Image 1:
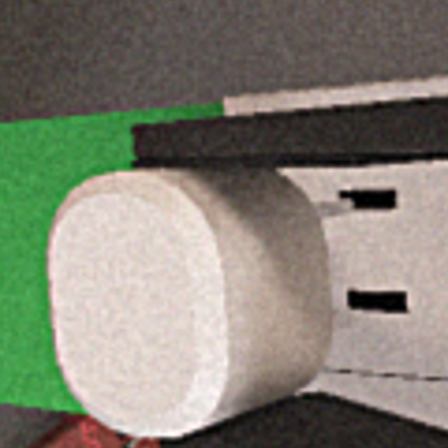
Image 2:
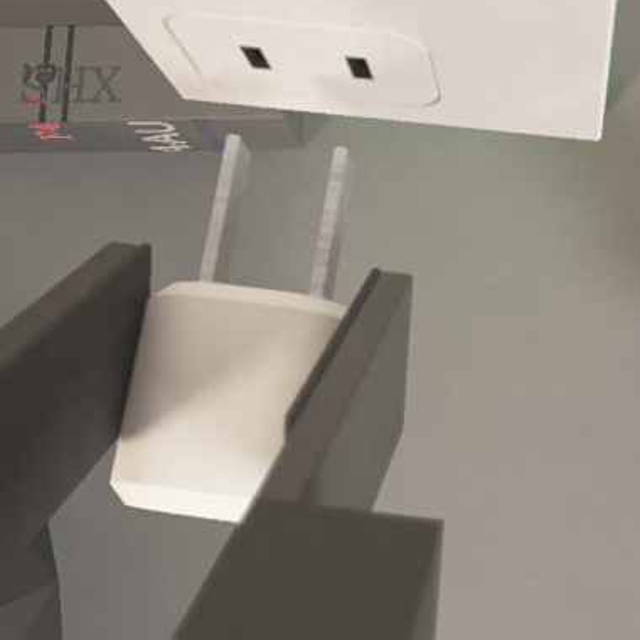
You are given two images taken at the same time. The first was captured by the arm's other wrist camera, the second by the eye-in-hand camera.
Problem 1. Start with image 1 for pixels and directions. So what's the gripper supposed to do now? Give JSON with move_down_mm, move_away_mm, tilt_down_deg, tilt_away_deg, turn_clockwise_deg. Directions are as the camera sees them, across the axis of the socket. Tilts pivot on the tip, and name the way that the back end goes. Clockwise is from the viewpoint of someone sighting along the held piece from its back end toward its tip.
{"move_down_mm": -0.1, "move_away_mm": 0.4, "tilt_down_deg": 0, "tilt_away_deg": 1, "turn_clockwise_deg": 0}

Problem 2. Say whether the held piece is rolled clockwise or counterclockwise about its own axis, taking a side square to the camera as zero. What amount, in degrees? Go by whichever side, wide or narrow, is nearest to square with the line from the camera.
clockwise, 12°
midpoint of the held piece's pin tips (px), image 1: [332, 260]
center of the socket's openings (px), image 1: [372, 250]
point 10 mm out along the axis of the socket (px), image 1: [332, 259]
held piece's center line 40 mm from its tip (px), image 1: [139, 302]
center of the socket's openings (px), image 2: [307, 63]
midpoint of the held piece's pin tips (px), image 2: [292, 148]
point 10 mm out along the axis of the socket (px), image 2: [294, 141]
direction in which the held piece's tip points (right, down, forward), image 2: [0.13, -0.96, 0.26]
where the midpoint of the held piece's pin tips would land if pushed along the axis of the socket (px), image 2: [306, 61]
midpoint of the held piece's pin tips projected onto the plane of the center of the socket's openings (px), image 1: [375, 250]

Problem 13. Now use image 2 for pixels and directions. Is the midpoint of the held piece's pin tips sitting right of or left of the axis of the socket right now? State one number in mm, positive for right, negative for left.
-0.1

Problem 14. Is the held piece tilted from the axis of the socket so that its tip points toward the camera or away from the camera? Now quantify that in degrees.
away, 1°
